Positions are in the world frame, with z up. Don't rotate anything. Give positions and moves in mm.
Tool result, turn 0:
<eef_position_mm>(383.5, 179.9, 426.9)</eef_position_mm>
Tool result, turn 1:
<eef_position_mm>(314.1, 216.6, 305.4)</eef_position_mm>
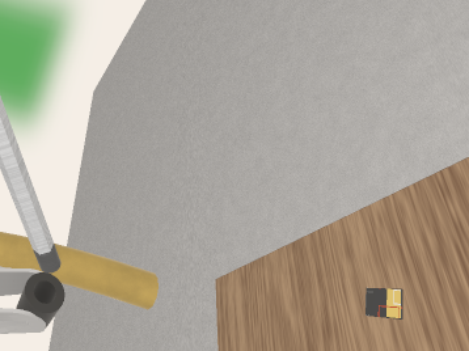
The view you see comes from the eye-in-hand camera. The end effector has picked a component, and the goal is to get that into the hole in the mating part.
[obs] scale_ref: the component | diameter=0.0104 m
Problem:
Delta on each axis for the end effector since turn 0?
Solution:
(-69.4, 36.7, -121.5)
